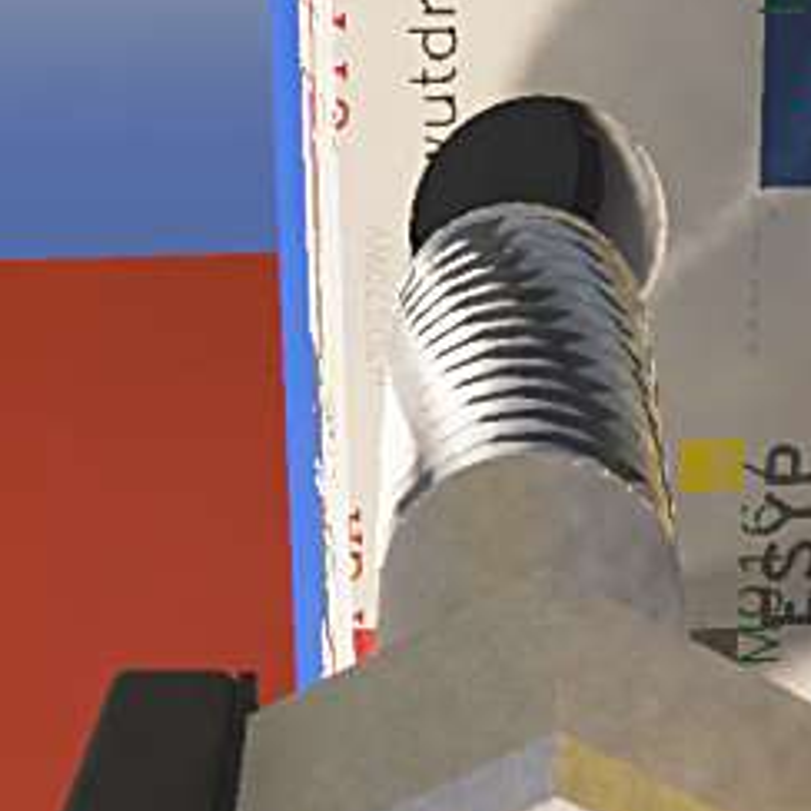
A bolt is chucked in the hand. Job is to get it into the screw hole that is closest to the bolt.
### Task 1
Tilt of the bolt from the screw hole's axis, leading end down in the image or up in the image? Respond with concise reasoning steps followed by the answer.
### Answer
Leading end at [517, 320]
50 mm back along its center line: [532, 665]
If it were straight, that would be at [625, 468]
The difference has a component of 203.3 px down in the image
At about 16.24 px/mm, that's 203.3 / 16.24 = 12.5 mm
Its back end leans asin(12.5 / 50) = 14° that way, so its leading end points up in the image
=> up

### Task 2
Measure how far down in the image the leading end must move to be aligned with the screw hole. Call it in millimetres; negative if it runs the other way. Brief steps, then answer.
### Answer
Leading end at [517, 320], screw hole at [538, 231]
Gap along the axis ≈ 13.2 mm
Pushed straight in, it lands at [497, 292]
Its miss has a component of 60.5 px down in the image
Scale that way ≈ 12.46 px/mm
Offset = 60.5 / 12.46 = 4.9 mm
=> -4.9

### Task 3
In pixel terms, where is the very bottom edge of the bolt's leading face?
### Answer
[515, 426]

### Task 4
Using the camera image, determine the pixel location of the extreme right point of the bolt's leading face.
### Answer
[634, 323]

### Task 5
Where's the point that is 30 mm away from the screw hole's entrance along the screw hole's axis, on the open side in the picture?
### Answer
[595, 291]

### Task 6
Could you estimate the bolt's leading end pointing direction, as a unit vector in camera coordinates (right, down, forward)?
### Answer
[0.00, -0.61, 0.79]
